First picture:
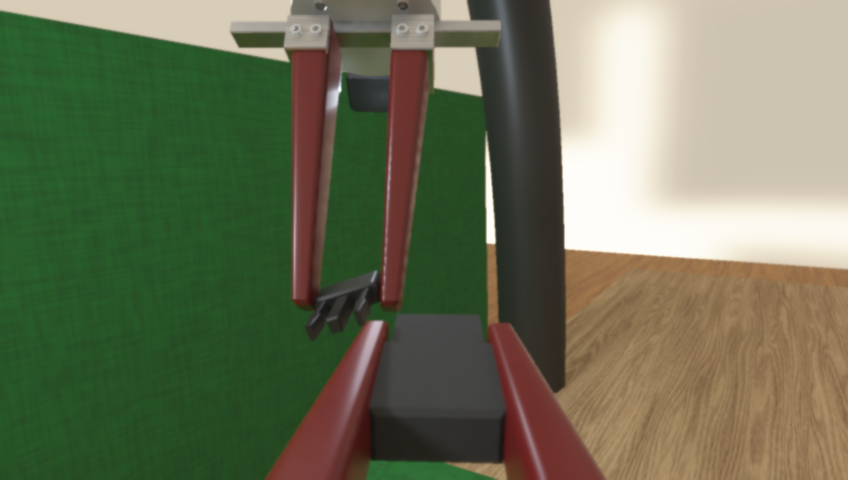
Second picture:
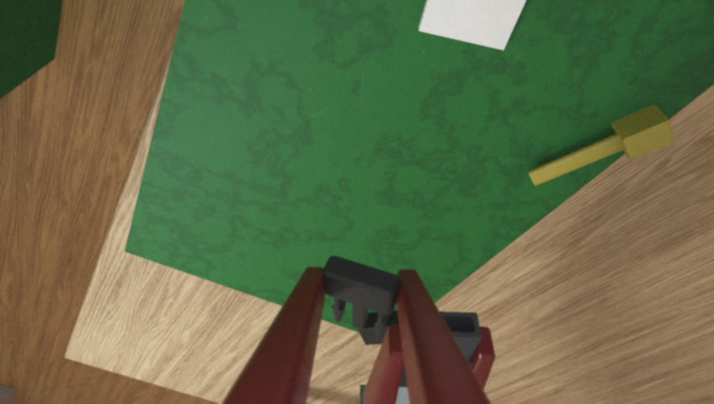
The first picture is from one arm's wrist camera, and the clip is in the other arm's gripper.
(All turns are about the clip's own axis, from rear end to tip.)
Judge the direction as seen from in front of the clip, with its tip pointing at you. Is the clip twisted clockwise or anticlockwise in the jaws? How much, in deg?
19 degrees anticlockwise

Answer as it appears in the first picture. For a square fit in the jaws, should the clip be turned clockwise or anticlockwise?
clockwise
